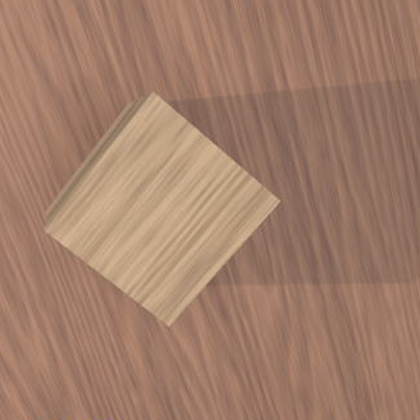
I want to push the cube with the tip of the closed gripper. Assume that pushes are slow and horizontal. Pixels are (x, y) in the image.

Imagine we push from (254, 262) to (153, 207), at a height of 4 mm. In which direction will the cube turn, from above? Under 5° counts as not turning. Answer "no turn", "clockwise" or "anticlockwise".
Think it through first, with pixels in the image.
In the image, it goes mostly left.
The center of mass is at (146, 206). Projected to the push's height, it's at (136, 200).
The push's line passes through the center of mass.
Pushing left, through the center of mass, slides it with almost no turn.
Answer: no turn
